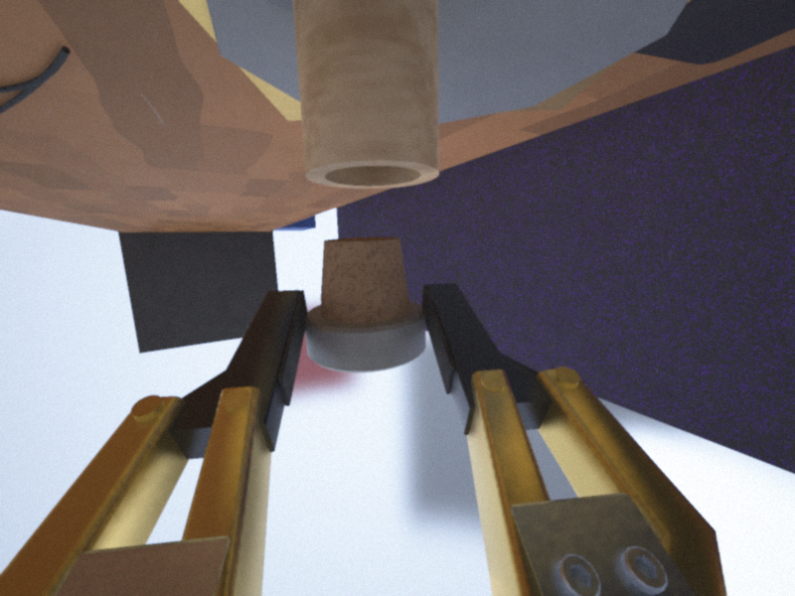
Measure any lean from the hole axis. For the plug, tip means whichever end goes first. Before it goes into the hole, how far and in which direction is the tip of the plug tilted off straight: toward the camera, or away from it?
4.1° toward the camera
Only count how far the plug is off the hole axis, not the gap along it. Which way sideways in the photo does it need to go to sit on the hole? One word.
right
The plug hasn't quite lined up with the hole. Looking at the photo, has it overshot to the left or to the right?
It has overshot to the left.
